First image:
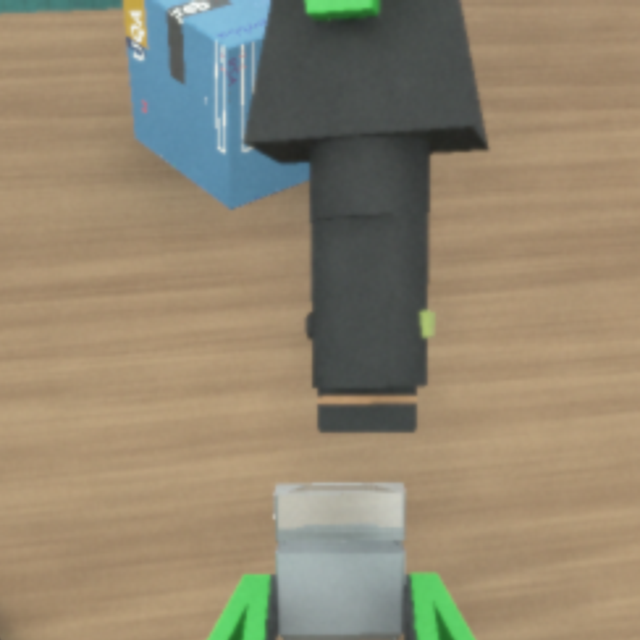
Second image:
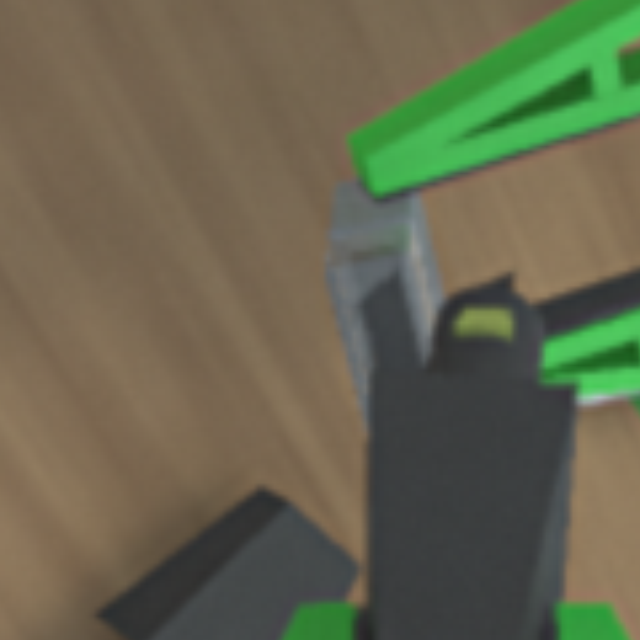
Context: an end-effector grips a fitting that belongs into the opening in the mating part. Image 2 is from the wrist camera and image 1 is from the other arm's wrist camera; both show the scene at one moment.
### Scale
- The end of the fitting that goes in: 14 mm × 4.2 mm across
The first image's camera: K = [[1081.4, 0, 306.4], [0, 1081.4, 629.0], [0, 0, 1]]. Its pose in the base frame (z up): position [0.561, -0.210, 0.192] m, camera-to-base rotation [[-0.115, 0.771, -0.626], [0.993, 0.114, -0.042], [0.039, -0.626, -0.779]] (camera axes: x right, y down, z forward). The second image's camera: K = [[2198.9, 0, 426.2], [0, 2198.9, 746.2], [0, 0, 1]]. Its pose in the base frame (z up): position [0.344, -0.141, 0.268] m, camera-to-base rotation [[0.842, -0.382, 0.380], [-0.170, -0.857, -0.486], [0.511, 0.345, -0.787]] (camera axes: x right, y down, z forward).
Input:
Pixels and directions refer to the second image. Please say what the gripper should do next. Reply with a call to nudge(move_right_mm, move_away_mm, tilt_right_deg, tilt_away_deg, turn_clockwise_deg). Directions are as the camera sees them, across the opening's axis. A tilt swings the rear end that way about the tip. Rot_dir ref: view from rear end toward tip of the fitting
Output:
nudge(-9.9, 6.6, 4, -1, -14)
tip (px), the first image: [369, 432]
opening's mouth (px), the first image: [339, 488]
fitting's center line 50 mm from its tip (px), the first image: [368, 39]
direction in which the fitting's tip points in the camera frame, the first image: [0.02, 0.97, 0.24]
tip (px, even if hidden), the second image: [490, 332]
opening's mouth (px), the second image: [389, 349]
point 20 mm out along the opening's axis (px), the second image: [384, 443]
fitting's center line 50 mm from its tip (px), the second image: [456, 623]
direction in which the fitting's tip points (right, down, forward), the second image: [0.07, -0.60, 0.79]
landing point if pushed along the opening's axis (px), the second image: [488, 289]
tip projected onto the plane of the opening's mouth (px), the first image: [369, 502]
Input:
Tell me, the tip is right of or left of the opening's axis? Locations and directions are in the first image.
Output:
right
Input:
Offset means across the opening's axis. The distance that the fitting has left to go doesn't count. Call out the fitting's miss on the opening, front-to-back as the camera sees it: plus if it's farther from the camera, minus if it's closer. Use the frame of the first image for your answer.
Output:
-11 mm
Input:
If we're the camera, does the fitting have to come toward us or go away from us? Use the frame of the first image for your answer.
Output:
away from us
